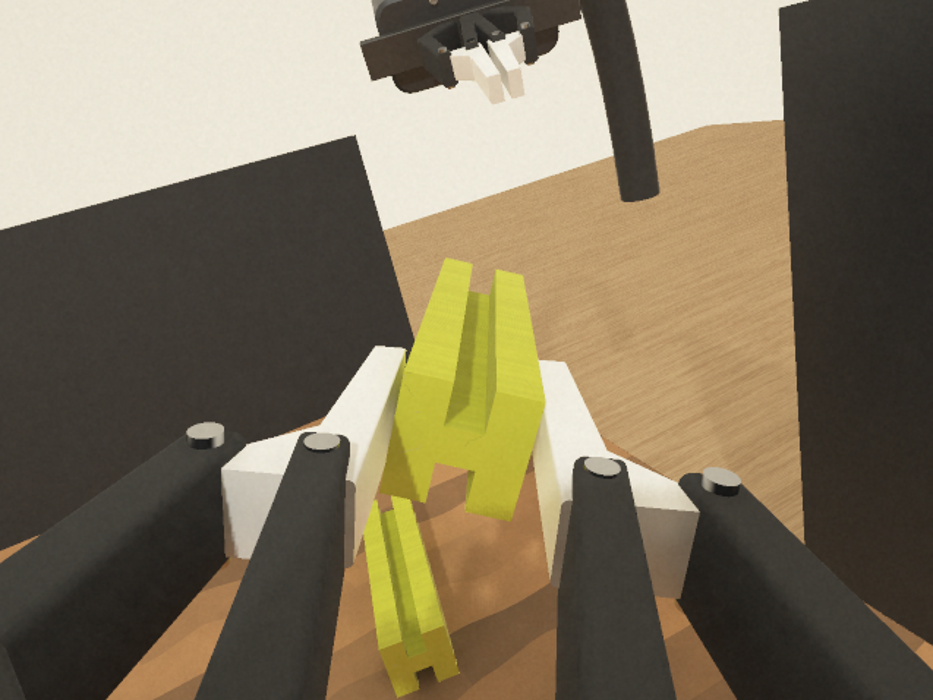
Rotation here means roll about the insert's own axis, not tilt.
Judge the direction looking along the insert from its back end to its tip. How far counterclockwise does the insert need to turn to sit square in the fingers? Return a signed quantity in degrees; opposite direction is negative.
8

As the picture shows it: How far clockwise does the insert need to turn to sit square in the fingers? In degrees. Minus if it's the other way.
-8

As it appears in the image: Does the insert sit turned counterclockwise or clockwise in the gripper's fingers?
clockwise

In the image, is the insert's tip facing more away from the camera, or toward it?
away
